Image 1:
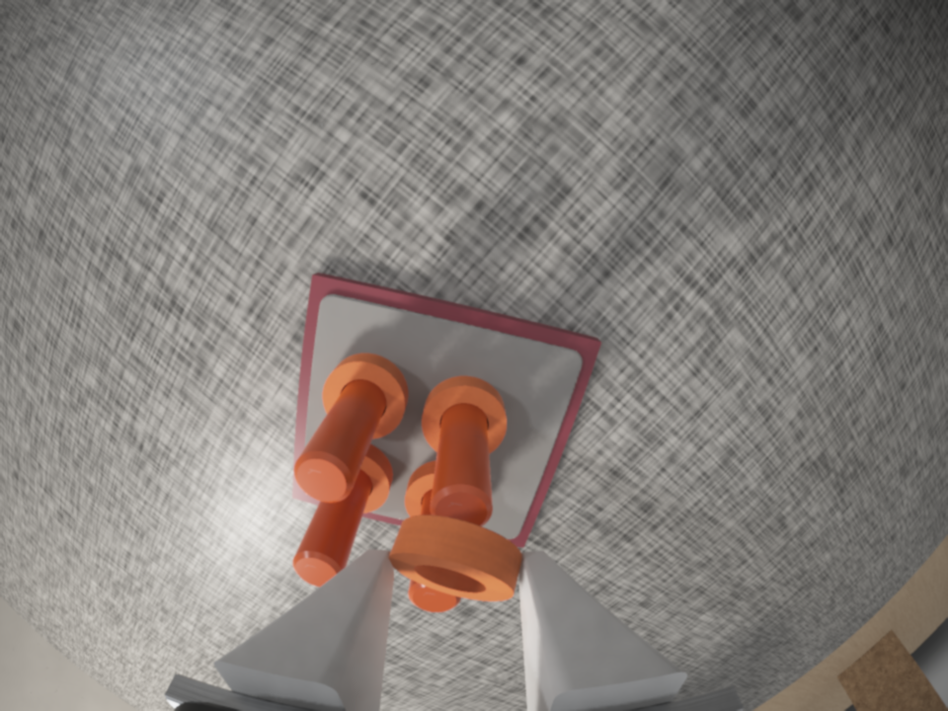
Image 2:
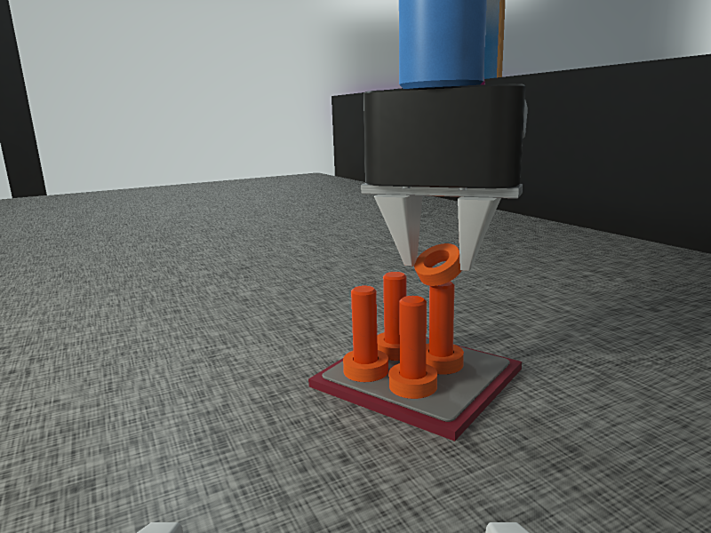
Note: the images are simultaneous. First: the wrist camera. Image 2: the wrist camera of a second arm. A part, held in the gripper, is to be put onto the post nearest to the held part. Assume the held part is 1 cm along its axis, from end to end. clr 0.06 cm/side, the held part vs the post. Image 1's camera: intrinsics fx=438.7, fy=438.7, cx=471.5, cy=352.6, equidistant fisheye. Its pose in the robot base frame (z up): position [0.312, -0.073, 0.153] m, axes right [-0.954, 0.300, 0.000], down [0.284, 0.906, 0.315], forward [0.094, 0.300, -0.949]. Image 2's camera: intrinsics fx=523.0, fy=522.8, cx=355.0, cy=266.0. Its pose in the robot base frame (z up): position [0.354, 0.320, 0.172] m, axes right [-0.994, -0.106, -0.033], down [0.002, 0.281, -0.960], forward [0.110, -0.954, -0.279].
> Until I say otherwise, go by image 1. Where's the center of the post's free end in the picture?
(461, 512)
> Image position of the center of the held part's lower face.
(461, 543)
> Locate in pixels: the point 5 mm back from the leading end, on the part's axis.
(455, 562)
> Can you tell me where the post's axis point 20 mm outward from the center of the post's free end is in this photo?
(459, 569)
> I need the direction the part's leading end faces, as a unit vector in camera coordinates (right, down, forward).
[0.26, -0.67, 0.69]
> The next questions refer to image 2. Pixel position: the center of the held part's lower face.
(441, 270)
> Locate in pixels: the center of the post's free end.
(442, 283)
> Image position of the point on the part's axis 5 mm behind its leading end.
(438, 264)
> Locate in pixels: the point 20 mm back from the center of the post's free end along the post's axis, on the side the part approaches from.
(442, 253)
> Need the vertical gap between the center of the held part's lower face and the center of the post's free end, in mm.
9.4
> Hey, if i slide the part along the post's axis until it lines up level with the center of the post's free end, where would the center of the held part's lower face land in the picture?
(441, 284)
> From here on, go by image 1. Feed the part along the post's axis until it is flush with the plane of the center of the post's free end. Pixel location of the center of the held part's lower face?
(461, 519)
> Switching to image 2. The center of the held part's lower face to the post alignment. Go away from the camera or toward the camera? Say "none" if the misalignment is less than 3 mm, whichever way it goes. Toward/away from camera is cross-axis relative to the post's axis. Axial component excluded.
none
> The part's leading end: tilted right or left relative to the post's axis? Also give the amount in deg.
21° right
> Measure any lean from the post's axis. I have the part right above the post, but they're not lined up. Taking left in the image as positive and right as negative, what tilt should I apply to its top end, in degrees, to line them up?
-21°
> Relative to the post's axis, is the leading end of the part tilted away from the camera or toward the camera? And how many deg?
22° away
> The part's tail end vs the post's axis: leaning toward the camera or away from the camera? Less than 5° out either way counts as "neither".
Toward
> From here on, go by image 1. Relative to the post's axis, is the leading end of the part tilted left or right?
Right
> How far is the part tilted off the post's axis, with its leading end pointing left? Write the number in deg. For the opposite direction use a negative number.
-14
